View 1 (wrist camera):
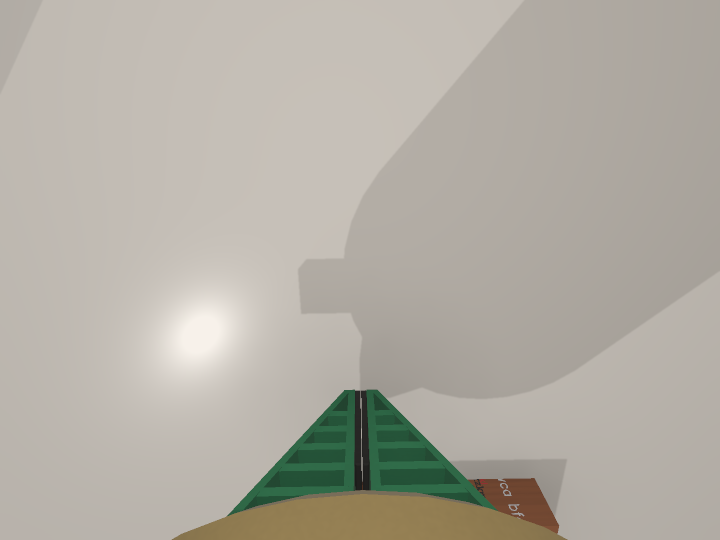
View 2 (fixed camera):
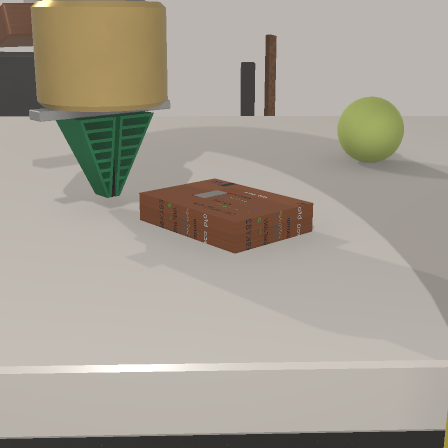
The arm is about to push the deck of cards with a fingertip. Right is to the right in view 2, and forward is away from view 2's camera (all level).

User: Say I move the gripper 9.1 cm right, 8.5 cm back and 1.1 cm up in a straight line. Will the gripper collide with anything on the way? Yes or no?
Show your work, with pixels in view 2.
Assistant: Path of the gripper's tip: [107, 194] to [250, 213]
Height above the table: 0.9 cm to 2.0 cm
After 3.1 cm, a finger hits the deck of cards at [153, 190].
Answer: Yes
